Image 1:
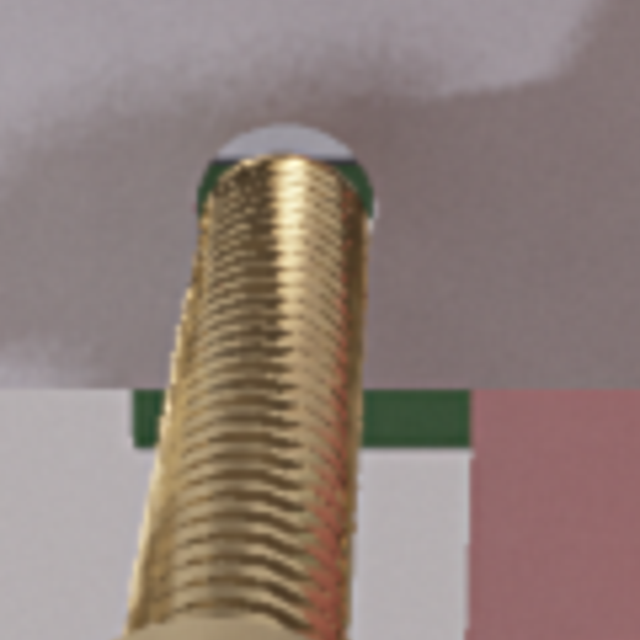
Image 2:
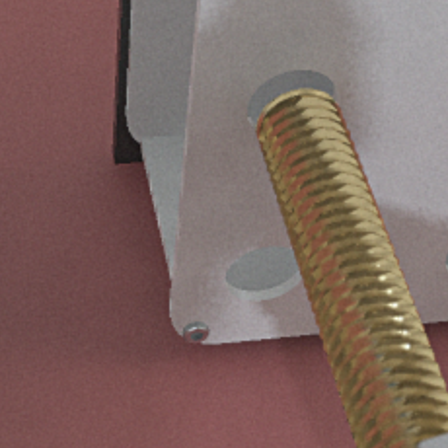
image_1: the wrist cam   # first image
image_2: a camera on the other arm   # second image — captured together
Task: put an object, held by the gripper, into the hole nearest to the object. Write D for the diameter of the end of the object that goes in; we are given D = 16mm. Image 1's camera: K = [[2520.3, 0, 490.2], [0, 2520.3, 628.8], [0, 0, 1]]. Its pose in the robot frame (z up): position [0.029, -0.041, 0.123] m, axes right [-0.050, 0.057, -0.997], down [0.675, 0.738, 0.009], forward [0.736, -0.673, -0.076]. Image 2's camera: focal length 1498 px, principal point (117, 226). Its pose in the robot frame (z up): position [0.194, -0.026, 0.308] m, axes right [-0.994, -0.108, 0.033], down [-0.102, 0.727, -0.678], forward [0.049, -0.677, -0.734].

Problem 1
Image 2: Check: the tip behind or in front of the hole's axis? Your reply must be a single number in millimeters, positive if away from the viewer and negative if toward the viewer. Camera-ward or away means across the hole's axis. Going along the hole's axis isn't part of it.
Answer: 0.0
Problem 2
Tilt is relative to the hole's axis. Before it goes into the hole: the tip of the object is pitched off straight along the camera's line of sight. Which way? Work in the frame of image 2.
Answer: Away from the lens
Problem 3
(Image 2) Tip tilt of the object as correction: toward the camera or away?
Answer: As correction, the tip should be tilted 3° toward the camera.
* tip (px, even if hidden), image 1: (285, 227)
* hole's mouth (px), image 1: (285, 210)
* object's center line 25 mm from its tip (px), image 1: (271, 350)
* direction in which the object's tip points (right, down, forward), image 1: [-0.02, -0.55, 0.84]
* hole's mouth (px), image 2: (292, 104)
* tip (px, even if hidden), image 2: (297, 119)
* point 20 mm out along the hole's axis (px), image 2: (318, 182)
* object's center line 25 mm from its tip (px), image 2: (330, 215)
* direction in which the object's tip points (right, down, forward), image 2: [-0.14, -0.70, 0.70]
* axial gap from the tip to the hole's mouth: 4.0 mm
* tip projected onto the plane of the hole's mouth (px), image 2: (292, 104)
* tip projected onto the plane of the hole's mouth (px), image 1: (285, 210)
